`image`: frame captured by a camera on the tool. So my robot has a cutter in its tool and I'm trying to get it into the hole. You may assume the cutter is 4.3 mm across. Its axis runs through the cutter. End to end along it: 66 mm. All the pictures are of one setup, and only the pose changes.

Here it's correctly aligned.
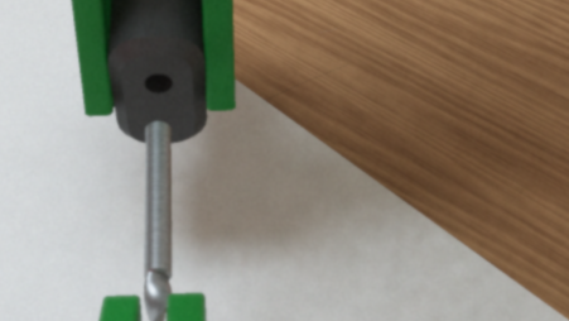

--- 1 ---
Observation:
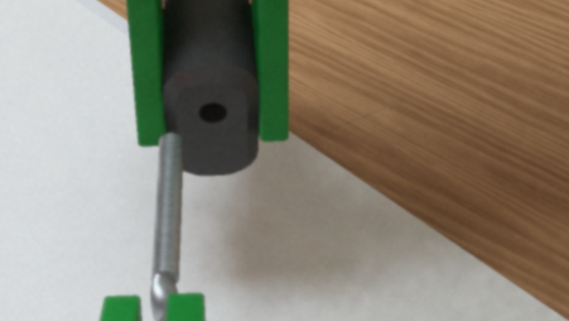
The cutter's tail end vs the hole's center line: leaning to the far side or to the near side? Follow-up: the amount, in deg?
0°

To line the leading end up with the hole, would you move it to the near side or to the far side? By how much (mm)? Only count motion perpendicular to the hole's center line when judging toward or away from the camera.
far side, 0.3 mm

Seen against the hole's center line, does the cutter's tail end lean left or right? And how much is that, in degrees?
left, 2°
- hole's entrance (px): (212, 112)
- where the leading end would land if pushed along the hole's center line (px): (171, 112)

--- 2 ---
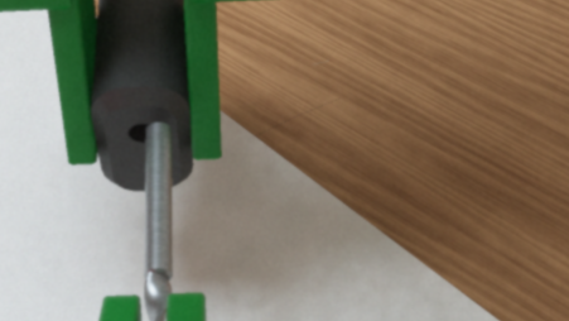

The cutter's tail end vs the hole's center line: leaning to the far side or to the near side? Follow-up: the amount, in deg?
0°

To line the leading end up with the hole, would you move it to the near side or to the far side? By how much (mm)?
far side, 2.9 mm

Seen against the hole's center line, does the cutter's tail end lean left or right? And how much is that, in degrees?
0°
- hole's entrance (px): (142, 133)
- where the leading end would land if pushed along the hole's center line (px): (158, 122)

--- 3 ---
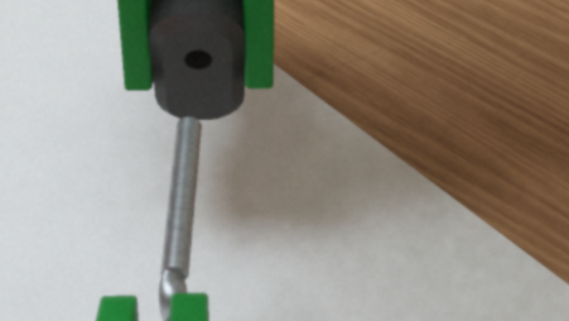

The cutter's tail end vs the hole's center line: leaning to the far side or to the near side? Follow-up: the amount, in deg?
far side, 1°

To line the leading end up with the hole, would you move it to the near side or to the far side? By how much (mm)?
far side, 0.3 mm

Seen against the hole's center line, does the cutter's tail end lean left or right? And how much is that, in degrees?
left, 3°
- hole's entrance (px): (198, 59)
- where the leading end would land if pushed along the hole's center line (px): (190, 58)

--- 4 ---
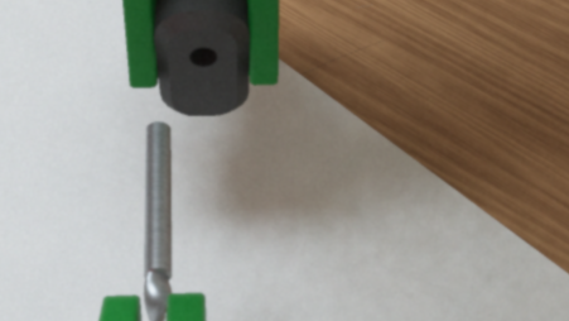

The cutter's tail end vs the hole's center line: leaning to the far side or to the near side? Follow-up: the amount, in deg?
near side, 2°

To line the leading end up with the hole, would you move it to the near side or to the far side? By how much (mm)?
near side, 0.8 mm

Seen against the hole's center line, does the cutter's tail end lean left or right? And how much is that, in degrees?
right, 1°
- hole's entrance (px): (203, 57)
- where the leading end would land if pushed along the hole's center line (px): (160, 59)

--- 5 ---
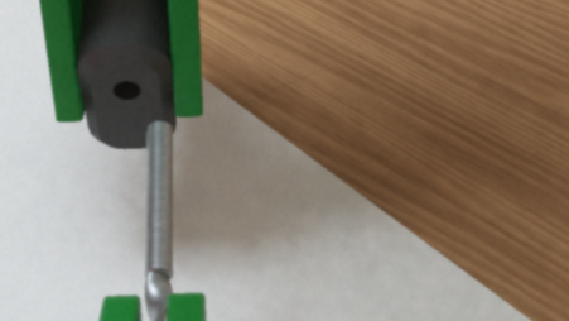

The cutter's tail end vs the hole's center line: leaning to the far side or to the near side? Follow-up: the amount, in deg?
0°

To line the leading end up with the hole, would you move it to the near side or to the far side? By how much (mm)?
far side, 3.9 mm

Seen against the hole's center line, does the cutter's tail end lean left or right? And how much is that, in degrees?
0°
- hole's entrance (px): (126, 90)
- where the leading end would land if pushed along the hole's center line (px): (160, 76)

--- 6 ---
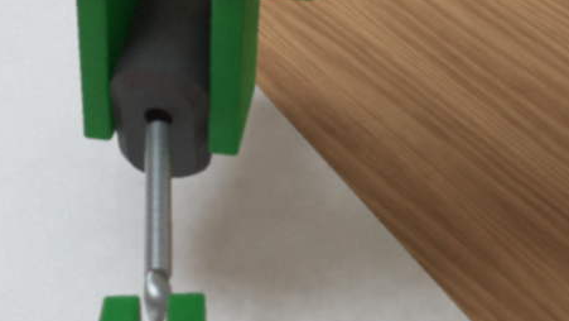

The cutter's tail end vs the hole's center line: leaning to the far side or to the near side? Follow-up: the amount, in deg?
near side, 3°

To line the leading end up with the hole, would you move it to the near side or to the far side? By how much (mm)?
near side, 1.7 mm

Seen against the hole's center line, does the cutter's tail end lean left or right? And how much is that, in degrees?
right, 11°
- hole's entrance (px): (158, 117)
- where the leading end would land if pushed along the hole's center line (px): (159, 124)

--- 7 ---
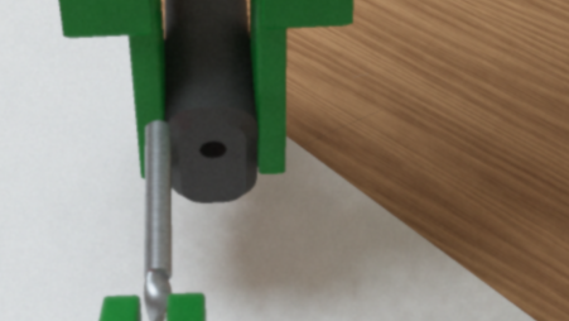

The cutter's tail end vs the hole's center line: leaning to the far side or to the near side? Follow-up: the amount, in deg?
0°

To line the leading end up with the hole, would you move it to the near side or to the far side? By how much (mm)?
far side, 13.8 mm

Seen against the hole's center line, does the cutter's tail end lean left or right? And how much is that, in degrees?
0°
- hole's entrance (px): (213, 149)
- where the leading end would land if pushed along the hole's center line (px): (158, 101)
